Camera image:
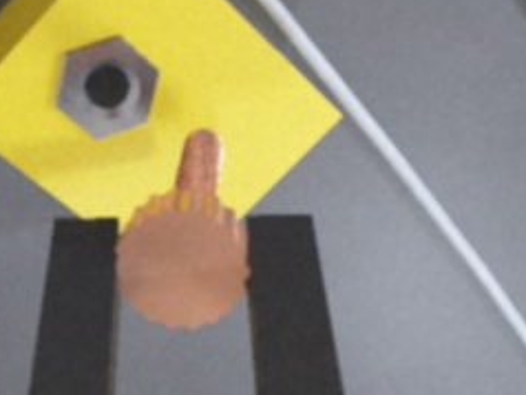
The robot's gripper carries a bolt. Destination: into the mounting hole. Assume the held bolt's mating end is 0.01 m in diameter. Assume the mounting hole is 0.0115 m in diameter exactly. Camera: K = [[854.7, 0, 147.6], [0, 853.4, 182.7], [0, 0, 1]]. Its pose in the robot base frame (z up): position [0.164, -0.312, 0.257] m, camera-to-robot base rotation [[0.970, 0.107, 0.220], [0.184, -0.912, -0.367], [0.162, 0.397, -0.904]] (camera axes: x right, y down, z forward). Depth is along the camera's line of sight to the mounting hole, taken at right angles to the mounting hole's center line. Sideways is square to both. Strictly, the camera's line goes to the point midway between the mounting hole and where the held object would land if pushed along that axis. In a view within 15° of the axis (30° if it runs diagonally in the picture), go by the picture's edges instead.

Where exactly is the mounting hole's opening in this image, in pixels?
(108, 89)

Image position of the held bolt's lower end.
(203, 146)

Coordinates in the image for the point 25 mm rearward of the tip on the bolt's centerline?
(196, 183)

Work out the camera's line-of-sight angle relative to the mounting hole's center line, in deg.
19

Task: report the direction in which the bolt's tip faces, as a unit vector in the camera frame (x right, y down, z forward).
[0.12, -0.37, 0.92]

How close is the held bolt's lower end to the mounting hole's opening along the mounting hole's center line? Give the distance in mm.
6 mm

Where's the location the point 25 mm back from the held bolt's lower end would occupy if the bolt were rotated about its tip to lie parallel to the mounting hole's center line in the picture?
(228, 186)

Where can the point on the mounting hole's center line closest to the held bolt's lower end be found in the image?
(111, 97)

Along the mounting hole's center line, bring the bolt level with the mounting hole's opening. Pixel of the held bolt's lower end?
(197, 137)

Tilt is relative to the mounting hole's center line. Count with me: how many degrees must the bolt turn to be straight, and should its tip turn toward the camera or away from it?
9 degrees, toward the camera.

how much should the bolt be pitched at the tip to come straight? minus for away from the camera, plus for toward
+9°

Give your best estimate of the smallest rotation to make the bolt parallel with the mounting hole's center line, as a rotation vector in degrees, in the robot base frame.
[-1, 16, 0]

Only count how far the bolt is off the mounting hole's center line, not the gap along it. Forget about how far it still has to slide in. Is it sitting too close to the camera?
No

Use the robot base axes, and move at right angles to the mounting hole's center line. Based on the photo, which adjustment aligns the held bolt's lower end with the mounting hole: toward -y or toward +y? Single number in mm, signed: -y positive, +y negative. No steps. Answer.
-9

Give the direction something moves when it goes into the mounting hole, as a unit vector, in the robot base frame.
[0.00, 0.00, -1.00]

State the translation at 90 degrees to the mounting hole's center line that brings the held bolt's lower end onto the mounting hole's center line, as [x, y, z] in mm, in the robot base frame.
[-24.8, 9.3, 0.0]

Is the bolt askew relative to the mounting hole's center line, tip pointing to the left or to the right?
Right

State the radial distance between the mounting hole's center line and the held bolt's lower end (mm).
26
